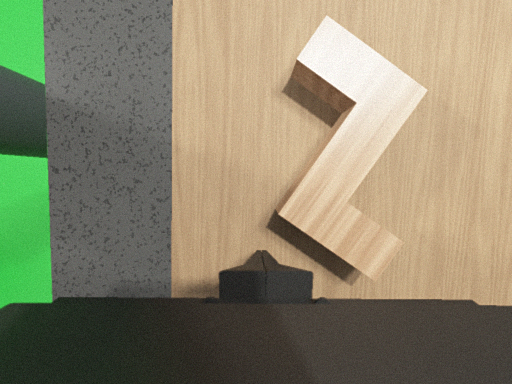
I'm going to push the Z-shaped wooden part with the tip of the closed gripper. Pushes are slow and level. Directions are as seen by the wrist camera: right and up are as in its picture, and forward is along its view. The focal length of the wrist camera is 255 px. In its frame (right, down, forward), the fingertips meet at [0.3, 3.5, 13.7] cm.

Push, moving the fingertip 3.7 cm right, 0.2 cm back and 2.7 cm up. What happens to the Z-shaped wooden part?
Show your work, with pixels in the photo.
The push goes from [261, 256] to [331, 207].
In the photo, it goes mostly right.
The center of mass is at [344, 154]. Projected to the push's height, it's at [340, 155].
The push's line passes below the center of mass.
Pushing right, below the center of mass, turns it counterclockwise.
Answer: It slides, and turns counterclockwise by about 10° (seen from above).
